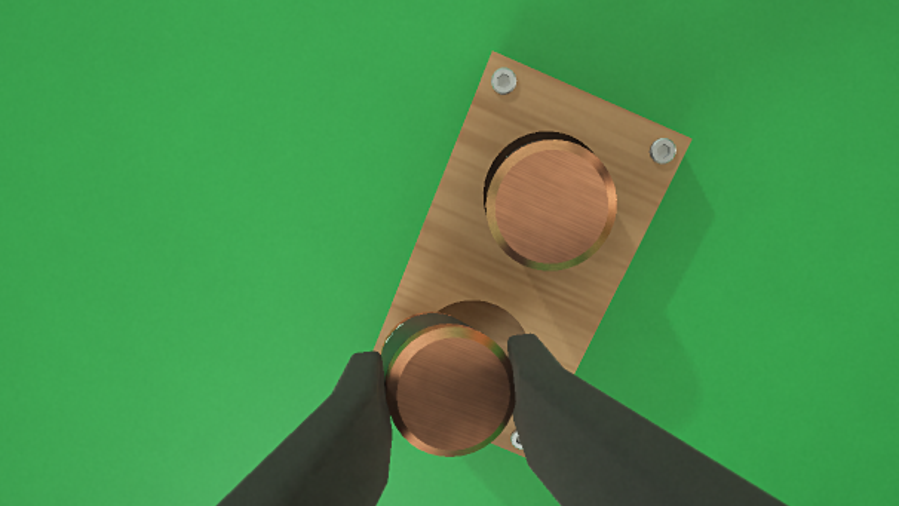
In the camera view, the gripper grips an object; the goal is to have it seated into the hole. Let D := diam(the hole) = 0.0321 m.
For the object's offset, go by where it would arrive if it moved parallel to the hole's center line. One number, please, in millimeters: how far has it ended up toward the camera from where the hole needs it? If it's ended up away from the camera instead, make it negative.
-4.0 mm
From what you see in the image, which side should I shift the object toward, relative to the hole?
The right
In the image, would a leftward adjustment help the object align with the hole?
No
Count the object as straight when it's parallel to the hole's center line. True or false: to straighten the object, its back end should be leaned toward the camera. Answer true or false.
false
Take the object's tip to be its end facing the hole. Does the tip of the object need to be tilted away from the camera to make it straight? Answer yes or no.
no
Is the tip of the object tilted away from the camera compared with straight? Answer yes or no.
yes
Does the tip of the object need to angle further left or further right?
Further right
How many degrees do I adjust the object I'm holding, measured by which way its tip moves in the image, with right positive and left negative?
10.4°
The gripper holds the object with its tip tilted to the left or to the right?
The tip is tilted to the left.
